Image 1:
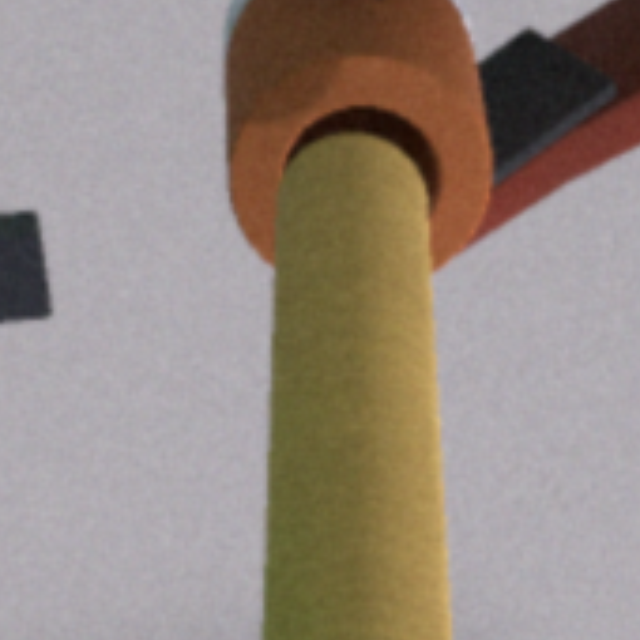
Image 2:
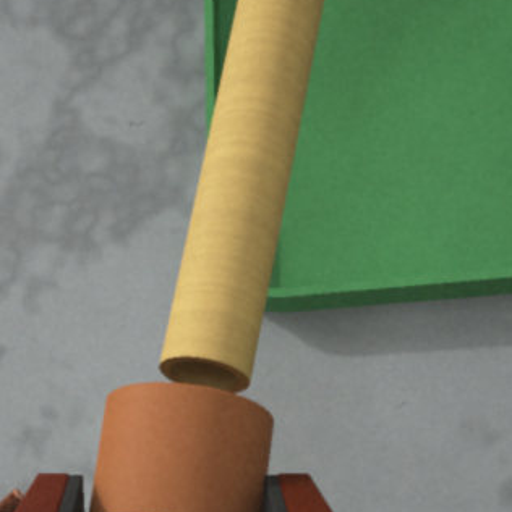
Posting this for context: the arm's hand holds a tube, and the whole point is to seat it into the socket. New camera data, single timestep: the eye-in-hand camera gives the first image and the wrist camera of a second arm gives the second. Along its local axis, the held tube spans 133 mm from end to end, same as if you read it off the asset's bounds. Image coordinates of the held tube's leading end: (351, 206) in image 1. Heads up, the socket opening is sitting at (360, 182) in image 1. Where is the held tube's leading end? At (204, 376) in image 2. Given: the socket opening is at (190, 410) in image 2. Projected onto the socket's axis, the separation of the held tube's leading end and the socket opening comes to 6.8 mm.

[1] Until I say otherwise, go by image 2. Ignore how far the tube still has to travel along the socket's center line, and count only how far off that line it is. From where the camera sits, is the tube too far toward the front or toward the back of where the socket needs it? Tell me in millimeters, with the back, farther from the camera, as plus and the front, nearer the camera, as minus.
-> +1 mm
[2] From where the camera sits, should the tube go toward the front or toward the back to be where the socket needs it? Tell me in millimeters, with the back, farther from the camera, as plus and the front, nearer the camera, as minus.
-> -1 mm
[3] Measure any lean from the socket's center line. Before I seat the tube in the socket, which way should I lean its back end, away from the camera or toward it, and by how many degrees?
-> Toward the camera, by 2 degrees.
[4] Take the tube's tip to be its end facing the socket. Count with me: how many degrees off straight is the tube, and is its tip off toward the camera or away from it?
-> 2 degrees, toward the camera.
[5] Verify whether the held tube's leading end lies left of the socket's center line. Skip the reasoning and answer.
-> No
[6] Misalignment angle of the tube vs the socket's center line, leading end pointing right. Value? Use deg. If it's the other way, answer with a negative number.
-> -4
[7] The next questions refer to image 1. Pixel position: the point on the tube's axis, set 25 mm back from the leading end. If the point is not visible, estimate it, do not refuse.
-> (353, 340)
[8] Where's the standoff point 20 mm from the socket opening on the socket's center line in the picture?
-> (371, 292)
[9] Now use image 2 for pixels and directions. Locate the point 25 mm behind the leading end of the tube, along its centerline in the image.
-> (231, 245)
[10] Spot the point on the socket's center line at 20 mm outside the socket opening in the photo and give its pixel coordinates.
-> (205, 300)
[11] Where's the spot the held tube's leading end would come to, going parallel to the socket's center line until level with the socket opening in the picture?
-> (199, 413)
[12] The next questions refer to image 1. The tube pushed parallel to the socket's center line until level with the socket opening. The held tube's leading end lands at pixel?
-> (348, 170)
